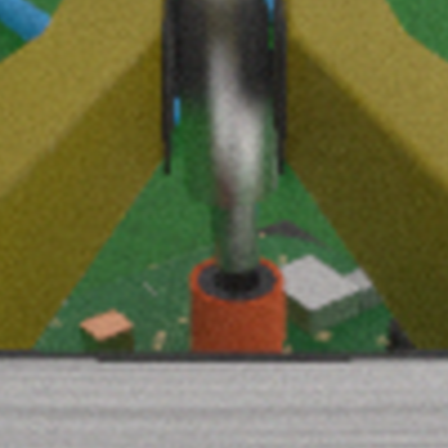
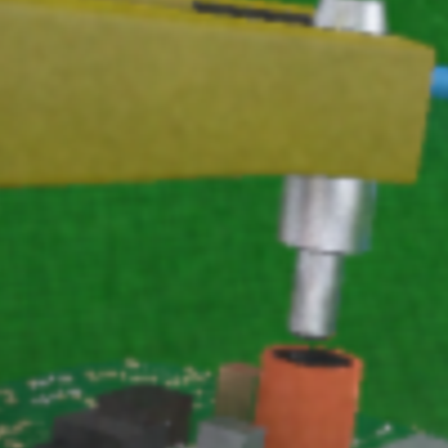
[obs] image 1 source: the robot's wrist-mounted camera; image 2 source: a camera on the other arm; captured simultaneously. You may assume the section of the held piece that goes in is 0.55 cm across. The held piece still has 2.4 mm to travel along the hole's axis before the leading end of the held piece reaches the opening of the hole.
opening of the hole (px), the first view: (237, 279)
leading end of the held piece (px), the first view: (236, 265)
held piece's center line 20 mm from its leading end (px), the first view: (227, 113)
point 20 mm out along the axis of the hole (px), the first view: (237, 131)
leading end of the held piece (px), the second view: (310, 337)
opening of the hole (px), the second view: (312, 357)
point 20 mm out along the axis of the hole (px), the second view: (336, 188)
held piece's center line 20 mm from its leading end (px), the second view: (332, 166)
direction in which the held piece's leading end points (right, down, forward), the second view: [-0.14, 0.98, 0.16]
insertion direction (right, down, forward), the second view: [-0.15, 0.96, 0.22]
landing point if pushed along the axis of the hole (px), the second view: (307, 357)
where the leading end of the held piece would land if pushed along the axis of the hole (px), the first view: (236, 282)
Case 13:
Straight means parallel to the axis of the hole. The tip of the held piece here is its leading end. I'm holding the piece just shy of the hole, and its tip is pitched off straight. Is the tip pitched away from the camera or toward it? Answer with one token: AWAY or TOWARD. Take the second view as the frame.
TOWARD
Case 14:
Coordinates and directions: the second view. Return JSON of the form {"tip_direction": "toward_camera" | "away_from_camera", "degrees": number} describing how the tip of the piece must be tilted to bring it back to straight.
{"tip_direction": "away_from_camera", "degrees": 3}
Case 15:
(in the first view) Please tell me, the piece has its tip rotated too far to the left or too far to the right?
Too far to the right.
